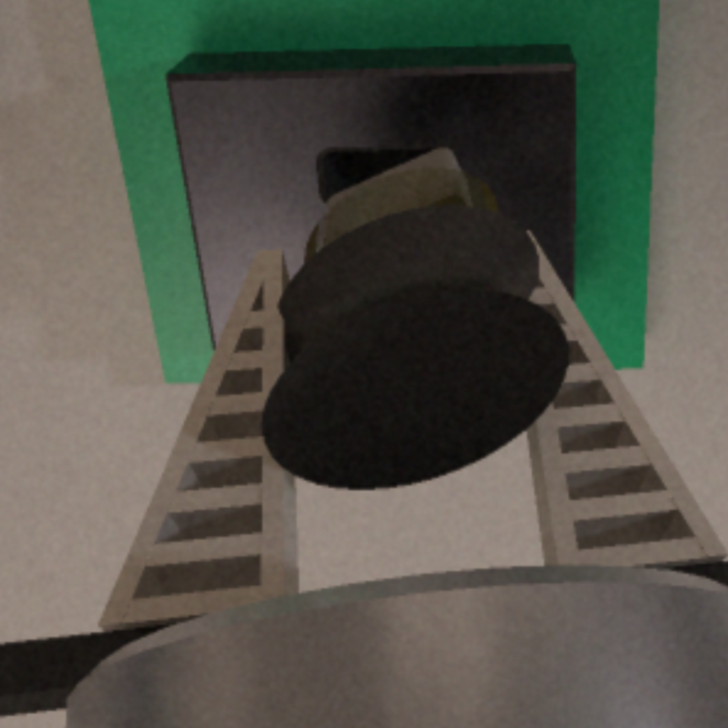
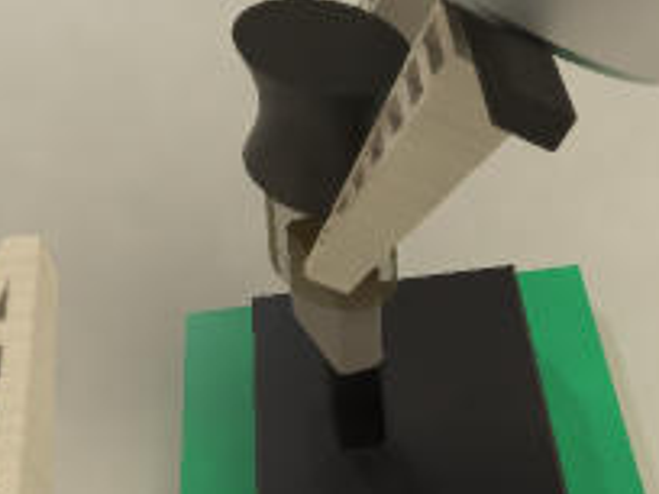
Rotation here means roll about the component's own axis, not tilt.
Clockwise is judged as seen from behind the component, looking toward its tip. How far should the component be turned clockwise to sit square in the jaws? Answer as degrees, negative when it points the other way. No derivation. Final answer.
22
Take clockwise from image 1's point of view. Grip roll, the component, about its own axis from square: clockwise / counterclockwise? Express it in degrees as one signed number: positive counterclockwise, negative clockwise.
22
